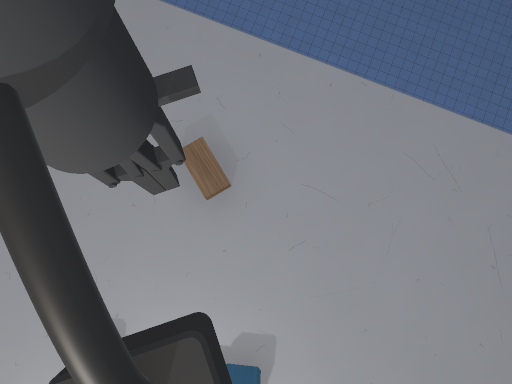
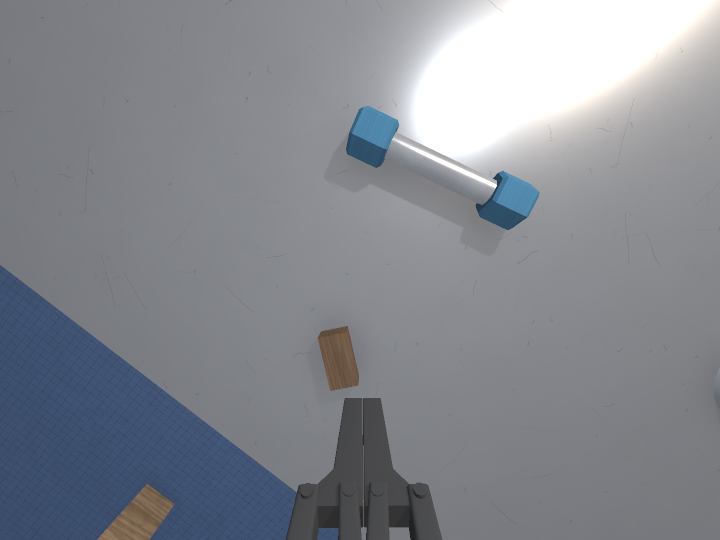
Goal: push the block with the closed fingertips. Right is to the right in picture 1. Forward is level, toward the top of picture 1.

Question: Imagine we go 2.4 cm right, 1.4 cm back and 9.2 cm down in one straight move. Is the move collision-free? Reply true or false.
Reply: true
